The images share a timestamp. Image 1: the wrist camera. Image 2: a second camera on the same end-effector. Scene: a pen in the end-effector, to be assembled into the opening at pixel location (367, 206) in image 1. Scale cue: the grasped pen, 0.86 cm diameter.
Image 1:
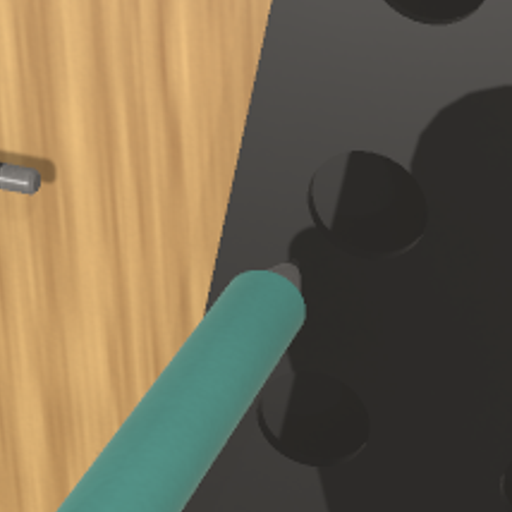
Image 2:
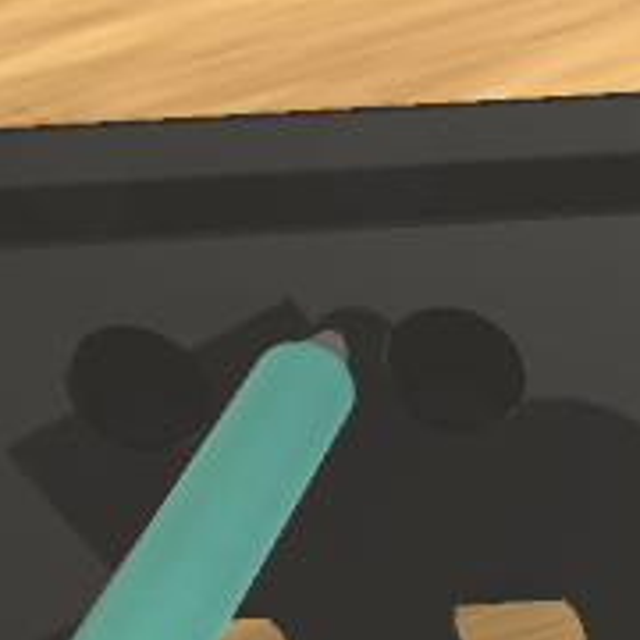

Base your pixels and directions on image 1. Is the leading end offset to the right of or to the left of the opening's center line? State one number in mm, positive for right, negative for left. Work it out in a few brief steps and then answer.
Leading end at [295, 262], opening at [367, 206]
Gap along the axis ≈ 2.0 mm
Pushed straight in, it lands at [300, 255]
Its miss has a component of 76.9 px left
Scale that way ≈ 8.71 px/mm
Offset = 76.9 / 8.71 = 8.8 mm
Answer: -8.8
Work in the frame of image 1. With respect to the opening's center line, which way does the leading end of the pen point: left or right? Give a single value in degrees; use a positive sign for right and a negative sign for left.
-1
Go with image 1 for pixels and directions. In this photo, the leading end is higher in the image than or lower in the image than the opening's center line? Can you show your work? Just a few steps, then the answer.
Leading end at [295, 262], opening at [367, 206]
Gap along the axis ≈ 2.0 mm
Pushed straight in, it lands at [300, 255]
Its miss has a component of 49.3 px toward the bottom of the picture
Scale that way ≈ 8.1 px/mm
Offset = 49.3 / 8.1 = 6.1 mm
Answer: Lower
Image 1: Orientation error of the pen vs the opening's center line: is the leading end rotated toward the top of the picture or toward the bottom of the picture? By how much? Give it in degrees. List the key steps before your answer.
Leading end at [295, 262]
50 mm back along its center line: [145, 475]
If it were straight, that would be at [139, 484]
The difference has a component of 8.4 px toward the top of the picture
At about 9.57 px/mm, that's 8.4 / 9.57 = 0.9 mm
Its back end leans asin(0.9 / 50) = 1° that way, so its leading end points toward the bottom of the picture
Answer: Down, 1°
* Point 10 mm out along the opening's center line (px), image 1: [344, 240]
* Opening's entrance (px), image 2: [454, 371]
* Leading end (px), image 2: [339, 329]
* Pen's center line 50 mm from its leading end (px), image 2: [167, 608]
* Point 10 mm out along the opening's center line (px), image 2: [427, 418]
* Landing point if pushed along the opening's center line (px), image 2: [345, 321]
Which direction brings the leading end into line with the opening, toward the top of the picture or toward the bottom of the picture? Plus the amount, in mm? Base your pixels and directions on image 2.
Down, 5.5 mm
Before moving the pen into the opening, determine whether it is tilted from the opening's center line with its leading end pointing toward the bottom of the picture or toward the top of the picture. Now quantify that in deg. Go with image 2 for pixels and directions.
0°
